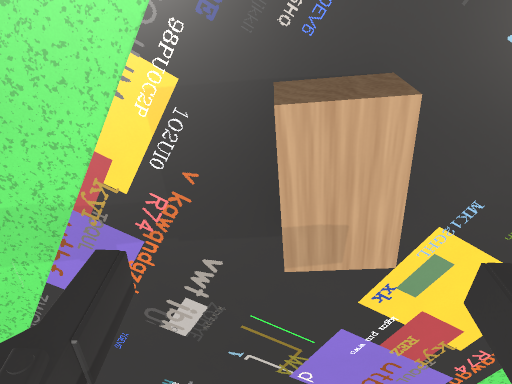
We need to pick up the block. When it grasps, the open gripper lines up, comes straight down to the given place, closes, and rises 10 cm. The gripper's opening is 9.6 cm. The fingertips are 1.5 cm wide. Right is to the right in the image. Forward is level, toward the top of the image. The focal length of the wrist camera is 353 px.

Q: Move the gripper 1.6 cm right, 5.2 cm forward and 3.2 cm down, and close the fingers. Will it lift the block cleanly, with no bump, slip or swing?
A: No.
